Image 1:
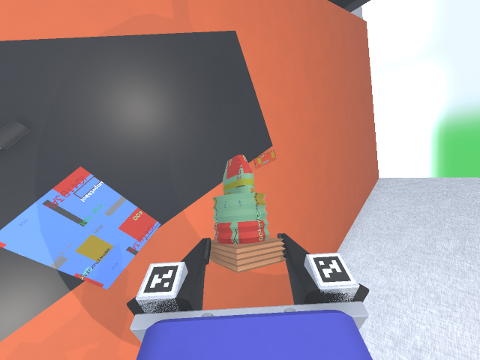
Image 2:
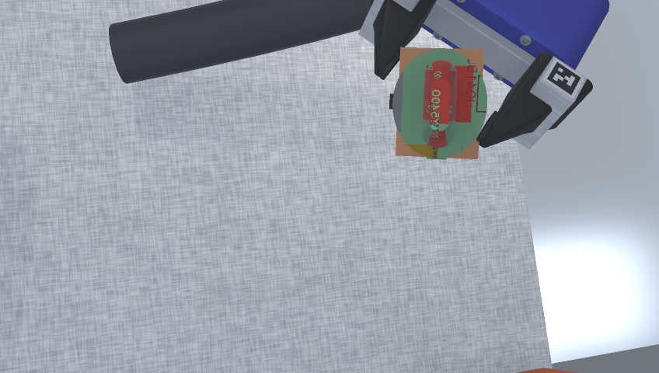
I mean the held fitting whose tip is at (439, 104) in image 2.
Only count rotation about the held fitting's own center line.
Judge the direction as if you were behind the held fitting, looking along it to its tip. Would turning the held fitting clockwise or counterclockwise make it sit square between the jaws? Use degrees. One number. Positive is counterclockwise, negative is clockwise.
32
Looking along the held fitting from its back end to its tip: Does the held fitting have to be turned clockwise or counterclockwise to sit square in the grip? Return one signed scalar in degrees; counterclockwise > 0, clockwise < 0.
32
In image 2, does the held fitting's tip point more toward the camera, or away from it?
Toward
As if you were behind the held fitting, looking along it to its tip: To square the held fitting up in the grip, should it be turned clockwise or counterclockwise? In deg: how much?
Counterclockwise, 32 degrees
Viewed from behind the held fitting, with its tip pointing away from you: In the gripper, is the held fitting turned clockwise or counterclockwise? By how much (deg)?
Clockwise, 32 degrees
